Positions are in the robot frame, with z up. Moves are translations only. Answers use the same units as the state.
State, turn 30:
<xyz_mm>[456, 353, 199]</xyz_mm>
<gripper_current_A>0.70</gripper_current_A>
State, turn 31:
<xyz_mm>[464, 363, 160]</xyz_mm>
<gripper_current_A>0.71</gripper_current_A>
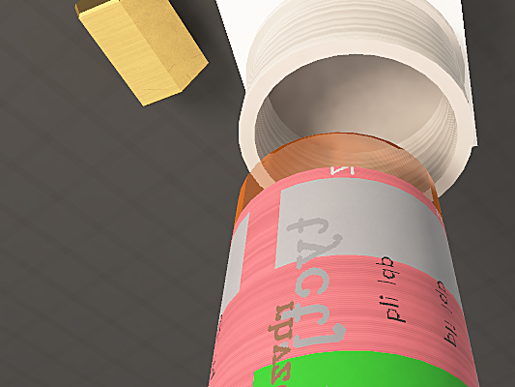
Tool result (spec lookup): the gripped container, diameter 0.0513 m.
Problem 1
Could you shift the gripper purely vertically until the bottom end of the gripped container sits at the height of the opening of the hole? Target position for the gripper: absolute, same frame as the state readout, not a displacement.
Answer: [464, 363, 148]
